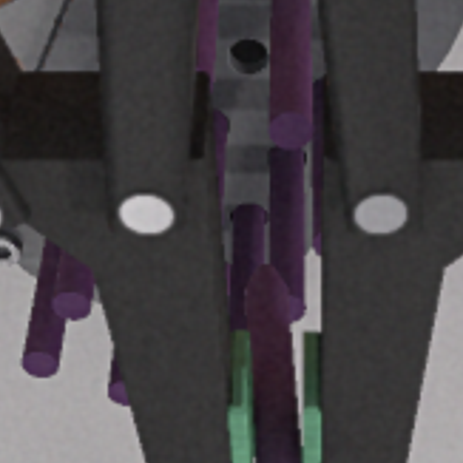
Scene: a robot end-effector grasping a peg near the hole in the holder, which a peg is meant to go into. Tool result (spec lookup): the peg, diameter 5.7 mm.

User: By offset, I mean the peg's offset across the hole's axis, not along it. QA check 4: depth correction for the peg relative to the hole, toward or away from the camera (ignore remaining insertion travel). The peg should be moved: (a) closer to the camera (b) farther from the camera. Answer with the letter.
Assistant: a

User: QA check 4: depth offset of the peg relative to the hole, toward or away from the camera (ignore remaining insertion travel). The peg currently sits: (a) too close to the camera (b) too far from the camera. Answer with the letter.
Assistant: b

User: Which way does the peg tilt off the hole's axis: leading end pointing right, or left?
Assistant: left

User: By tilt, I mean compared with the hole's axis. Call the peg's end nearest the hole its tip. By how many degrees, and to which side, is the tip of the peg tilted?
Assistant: 4° to the left

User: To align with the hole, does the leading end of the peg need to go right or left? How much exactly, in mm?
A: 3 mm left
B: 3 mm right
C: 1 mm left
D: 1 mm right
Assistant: A

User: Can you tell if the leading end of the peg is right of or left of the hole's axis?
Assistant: right

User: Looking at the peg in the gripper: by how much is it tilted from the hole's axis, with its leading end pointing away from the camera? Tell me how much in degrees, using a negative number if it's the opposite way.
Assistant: -9

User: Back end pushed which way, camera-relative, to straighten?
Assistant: Toward the camera.

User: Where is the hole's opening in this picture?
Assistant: (248, 57)

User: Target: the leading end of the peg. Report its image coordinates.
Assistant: (264, 270)

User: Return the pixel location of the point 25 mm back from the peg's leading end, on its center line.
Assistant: (277, 430)

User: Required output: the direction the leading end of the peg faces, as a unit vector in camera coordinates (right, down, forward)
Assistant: [-0.08, -0.86, 0.50]

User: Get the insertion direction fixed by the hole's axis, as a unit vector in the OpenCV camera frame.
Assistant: [-0.01, -0.77, 0.64]

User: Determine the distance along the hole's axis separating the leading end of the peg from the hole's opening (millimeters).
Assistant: 44 mm

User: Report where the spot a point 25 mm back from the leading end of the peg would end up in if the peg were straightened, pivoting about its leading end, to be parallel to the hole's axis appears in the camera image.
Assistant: (262, 411)

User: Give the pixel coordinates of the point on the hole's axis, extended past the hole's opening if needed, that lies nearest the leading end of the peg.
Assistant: (241, 248)

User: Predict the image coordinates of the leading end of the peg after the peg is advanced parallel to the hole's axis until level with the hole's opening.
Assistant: (268, 79)

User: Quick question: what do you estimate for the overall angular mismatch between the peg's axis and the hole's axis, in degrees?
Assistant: 10°
